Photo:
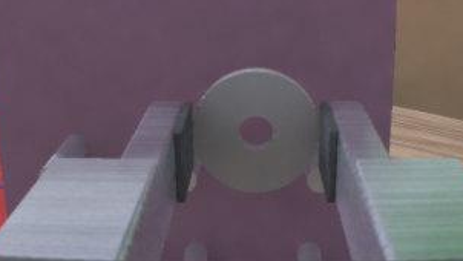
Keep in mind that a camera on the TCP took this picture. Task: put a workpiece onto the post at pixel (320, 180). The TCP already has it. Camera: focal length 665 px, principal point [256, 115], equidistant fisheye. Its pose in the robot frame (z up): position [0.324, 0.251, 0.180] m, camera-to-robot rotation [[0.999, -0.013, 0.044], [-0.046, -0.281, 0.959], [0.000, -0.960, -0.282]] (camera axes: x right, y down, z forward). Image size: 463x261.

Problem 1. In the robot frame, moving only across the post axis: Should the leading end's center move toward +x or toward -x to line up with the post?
+x
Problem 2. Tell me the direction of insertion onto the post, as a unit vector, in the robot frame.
[0.05, 1.00, 0.00]
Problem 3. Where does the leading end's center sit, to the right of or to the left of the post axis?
left
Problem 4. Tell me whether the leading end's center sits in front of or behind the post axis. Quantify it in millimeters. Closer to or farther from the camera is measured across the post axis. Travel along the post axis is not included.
17 mm in front
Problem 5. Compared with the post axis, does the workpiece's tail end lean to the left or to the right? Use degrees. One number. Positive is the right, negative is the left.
-1
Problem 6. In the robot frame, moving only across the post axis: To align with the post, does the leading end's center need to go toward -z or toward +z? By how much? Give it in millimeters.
15 mm -z
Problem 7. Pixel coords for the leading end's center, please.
[256, 128]
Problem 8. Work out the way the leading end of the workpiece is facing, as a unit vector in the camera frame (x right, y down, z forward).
[0.01, -0.29, 0.96]
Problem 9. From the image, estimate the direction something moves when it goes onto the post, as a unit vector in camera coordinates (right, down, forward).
[0.00, -0.28, 0.96]
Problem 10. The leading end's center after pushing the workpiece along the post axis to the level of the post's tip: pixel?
[256, 126]
